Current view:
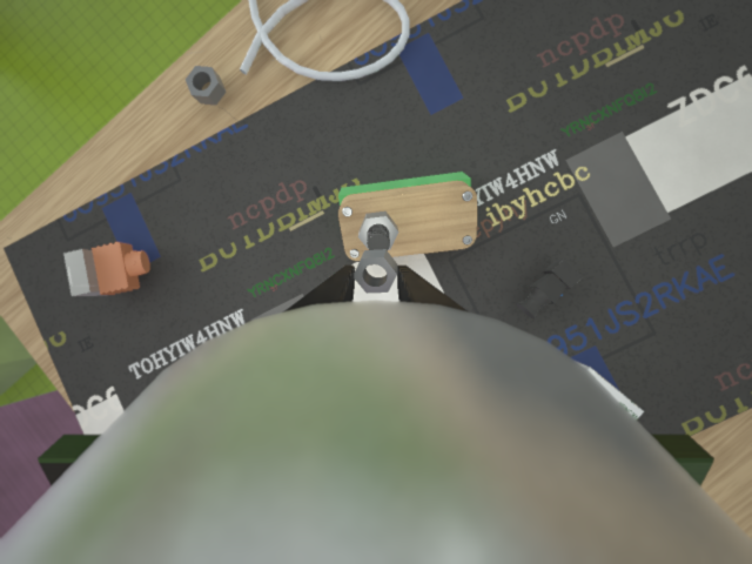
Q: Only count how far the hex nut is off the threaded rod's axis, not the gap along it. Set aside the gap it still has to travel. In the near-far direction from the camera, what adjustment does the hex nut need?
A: Move it nearer the camera.
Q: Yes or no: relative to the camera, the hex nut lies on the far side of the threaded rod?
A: Yes
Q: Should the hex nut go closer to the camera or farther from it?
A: Closer
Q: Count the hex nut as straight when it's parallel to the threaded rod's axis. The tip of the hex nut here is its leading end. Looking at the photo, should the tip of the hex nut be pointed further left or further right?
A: It should be pointed further left.
